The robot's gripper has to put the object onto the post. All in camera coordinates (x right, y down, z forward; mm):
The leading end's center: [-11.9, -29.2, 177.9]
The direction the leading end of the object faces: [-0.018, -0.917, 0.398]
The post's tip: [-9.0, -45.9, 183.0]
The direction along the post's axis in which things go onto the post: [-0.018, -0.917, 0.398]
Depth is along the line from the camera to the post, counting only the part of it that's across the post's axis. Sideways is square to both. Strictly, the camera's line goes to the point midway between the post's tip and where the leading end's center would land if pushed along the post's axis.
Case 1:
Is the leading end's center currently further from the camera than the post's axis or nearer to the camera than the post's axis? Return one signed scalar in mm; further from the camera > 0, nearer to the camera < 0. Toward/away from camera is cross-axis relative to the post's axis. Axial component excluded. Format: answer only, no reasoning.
2.1

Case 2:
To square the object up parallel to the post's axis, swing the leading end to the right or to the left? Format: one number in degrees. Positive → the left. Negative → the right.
0

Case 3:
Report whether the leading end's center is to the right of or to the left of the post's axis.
left
